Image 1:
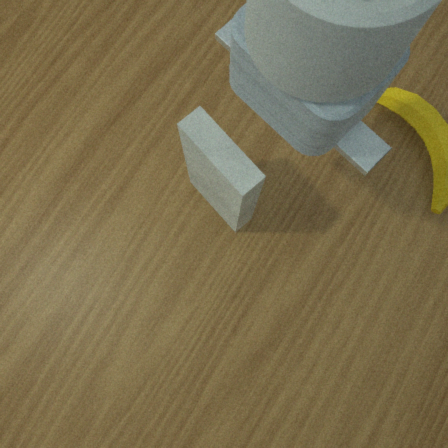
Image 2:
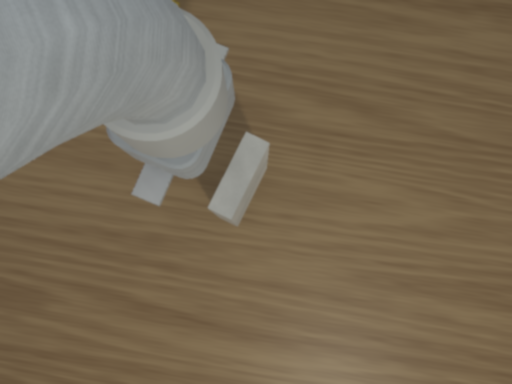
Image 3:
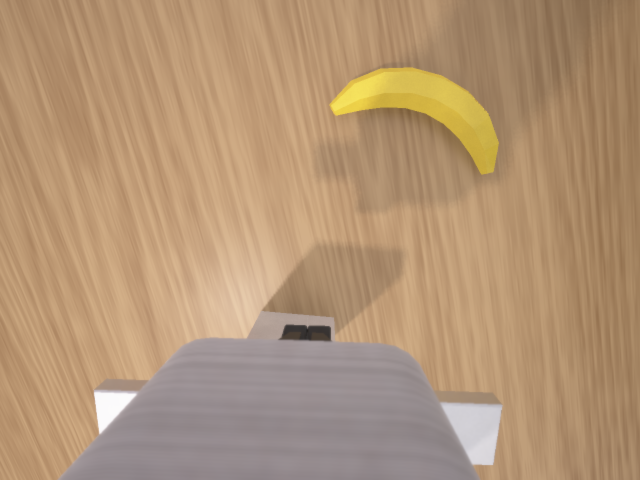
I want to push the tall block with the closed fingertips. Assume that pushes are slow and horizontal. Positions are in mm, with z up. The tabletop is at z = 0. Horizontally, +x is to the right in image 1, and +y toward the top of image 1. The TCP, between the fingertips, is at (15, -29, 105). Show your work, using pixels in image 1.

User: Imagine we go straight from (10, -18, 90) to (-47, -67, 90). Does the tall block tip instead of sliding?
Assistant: Center of mass: (220, 179)
Path: (275, 124) to (196, 189)
The push is 90 mm up, and the edge of the base is 10 mm past the center of mass.
Tipping takes table friction over about 0.1, and most tables have more.
Answer: Yes.
